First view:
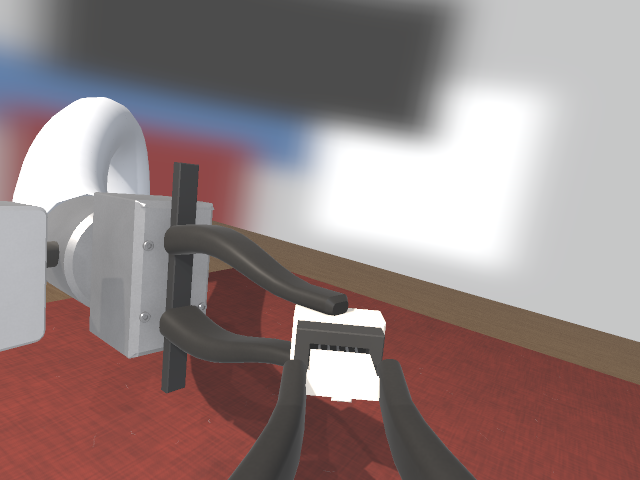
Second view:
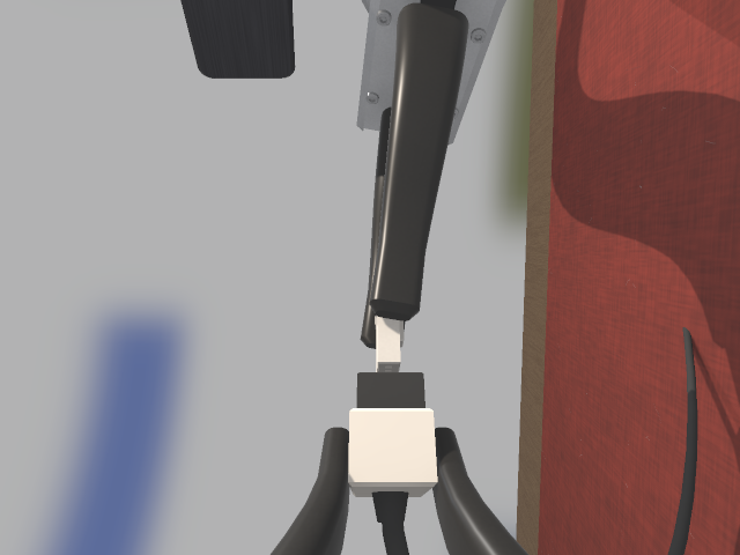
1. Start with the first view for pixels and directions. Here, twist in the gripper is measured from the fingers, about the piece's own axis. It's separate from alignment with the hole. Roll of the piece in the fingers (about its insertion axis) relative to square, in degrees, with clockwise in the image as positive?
6°
